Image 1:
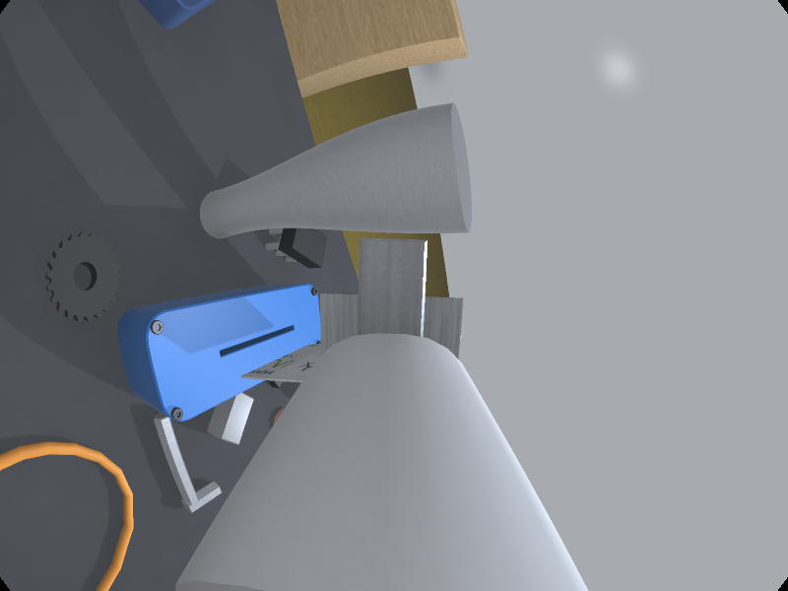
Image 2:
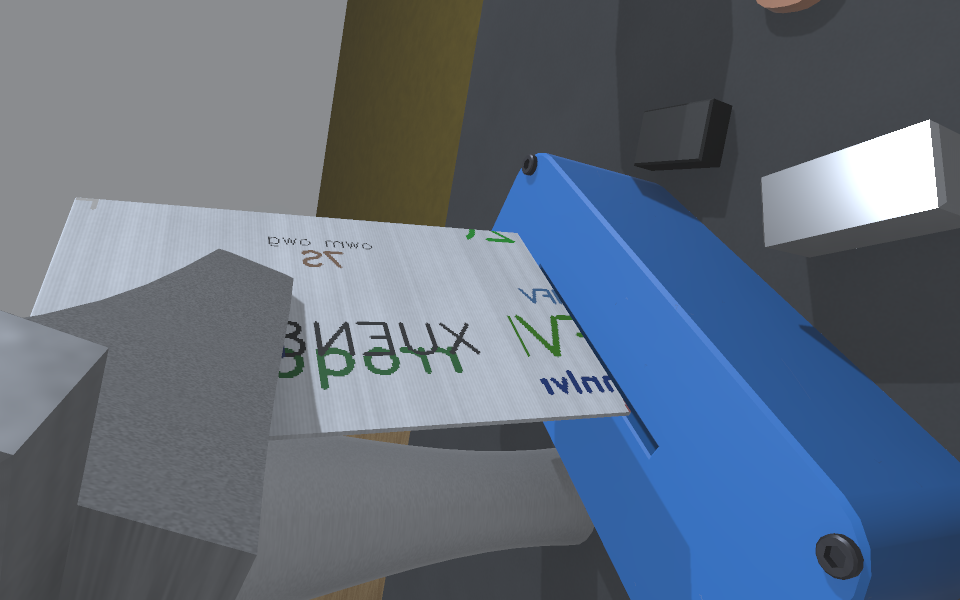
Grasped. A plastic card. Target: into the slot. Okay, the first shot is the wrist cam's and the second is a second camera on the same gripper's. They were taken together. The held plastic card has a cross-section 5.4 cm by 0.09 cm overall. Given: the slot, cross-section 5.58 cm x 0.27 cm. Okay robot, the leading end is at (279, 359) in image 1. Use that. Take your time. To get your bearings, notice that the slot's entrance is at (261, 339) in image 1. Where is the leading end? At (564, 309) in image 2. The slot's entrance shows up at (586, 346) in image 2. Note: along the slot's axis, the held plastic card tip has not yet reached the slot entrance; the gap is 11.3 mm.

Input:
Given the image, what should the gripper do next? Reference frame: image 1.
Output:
Tilt the plastic card's back end 6.0° down in the image, pivoting on its leading end. Shift the plastic card 9.0 mm up in the image and 3.1 mm closer to the camera. Then slide it straight in.
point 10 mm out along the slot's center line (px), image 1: (275, 340)
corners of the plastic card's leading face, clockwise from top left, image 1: (242, 375), (307, 344), (308, 346), (243, 377)
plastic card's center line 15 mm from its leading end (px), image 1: (301, 359)
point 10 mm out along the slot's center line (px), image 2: (548, 343)
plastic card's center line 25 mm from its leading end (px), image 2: (447, 306)
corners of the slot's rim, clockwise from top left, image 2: (540, 266), (656, 446), (649, 456), (535, 274)
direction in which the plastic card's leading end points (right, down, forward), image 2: [0.91, 0.02, 0.41]
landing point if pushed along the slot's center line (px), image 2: (608, 314)
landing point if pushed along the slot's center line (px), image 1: (263, 356)

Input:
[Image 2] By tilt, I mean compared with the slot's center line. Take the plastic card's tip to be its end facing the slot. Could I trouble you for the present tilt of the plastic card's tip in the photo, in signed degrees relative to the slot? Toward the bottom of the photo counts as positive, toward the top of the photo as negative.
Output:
-4.8°
